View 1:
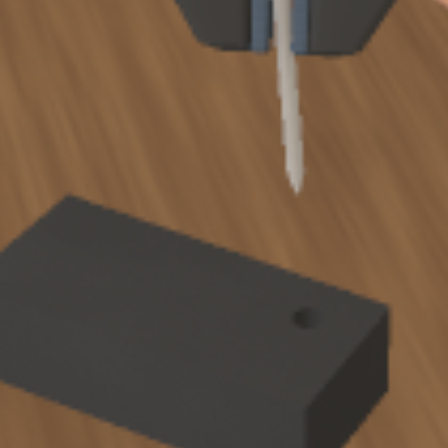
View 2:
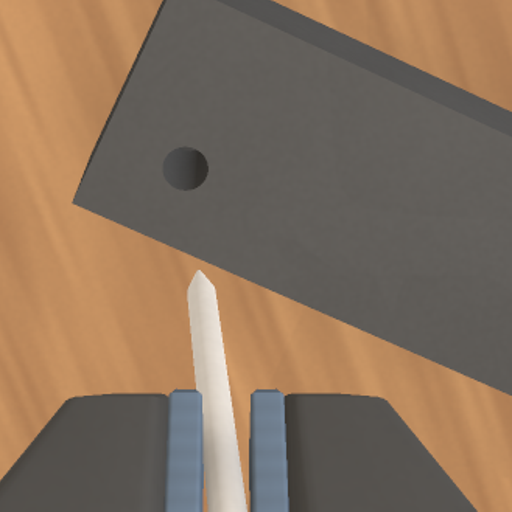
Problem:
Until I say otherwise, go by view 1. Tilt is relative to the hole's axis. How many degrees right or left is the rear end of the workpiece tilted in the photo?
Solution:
4° left.
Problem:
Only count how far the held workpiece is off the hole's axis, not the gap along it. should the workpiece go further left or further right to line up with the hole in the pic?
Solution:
further right
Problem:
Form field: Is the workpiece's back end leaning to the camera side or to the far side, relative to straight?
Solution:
The back end leans 5° to the far side.
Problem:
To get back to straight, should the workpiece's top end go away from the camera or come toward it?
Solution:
Toward
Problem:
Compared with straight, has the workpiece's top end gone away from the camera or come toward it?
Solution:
Away
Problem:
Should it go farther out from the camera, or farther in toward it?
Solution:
Farther in toward the camera, 2.5 mm.
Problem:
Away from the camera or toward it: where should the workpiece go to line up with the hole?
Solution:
Toward it
